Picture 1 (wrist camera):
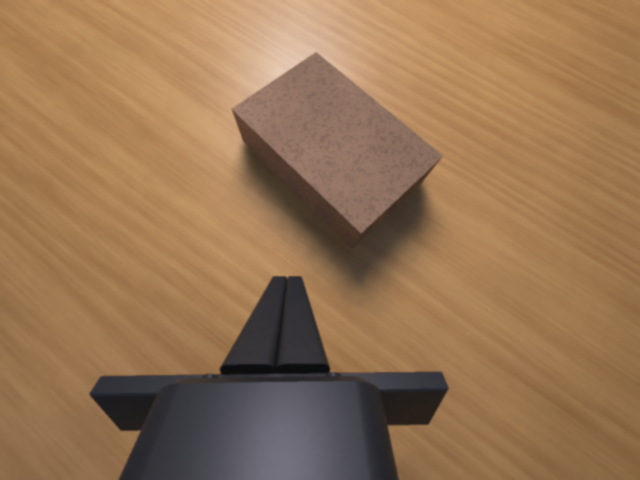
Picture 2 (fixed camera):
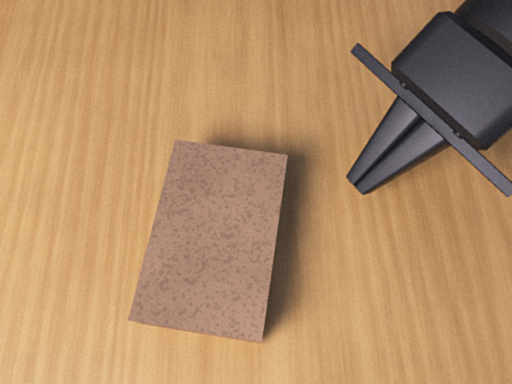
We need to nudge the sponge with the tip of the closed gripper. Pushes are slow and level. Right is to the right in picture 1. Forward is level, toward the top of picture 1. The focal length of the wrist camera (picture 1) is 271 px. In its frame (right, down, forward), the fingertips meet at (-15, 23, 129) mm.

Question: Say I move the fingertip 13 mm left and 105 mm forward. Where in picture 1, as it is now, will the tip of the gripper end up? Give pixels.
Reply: (273, 110)

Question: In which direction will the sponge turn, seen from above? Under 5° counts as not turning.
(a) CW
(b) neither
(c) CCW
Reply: a
